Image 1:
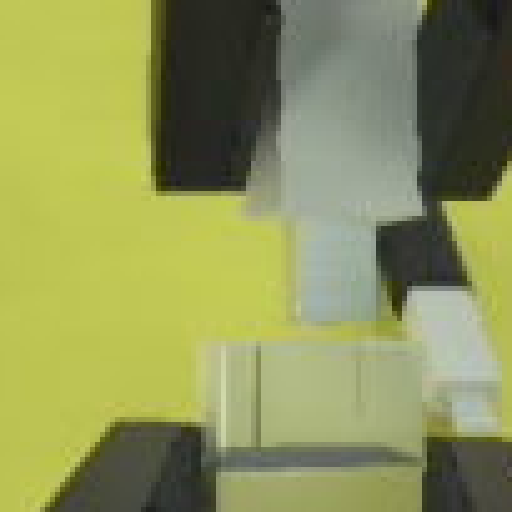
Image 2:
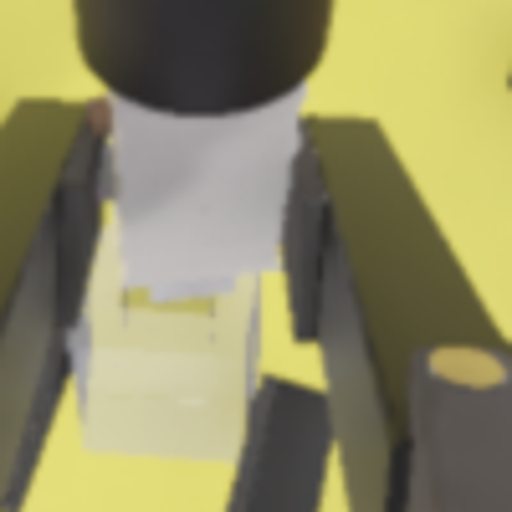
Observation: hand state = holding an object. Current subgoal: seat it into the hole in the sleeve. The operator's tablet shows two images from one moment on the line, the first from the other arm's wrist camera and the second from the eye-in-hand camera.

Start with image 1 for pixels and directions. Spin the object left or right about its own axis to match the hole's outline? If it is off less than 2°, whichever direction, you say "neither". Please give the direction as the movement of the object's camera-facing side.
Left
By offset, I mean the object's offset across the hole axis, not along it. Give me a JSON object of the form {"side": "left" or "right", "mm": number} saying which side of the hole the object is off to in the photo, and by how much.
{"side": "right", "mm": 3.0}
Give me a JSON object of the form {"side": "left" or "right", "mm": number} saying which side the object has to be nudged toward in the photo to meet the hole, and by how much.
{"side": "left", "mm": 3.0}
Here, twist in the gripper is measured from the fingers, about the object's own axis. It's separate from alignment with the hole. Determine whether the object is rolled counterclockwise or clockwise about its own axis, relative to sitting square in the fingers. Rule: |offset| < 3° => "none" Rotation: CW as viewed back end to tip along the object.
Counterclockwise
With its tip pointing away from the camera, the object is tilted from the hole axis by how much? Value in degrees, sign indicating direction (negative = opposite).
-2
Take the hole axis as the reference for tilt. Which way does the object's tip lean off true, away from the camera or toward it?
Toward
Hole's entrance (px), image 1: [307, 342]
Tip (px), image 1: [331, 322]
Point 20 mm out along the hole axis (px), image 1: [307, 182]
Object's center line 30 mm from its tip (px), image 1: [327, 84]
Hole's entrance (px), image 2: [168, 289]
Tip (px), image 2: [191, 285]
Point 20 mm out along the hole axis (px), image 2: [171, 210]
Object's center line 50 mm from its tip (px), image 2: [202, 33]
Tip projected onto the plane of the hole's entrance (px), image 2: [190, 294]
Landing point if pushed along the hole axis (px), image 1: [331, 342]
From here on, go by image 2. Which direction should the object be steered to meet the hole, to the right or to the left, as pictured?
It should be steered to the left.
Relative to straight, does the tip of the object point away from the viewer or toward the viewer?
toward
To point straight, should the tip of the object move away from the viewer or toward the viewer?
away
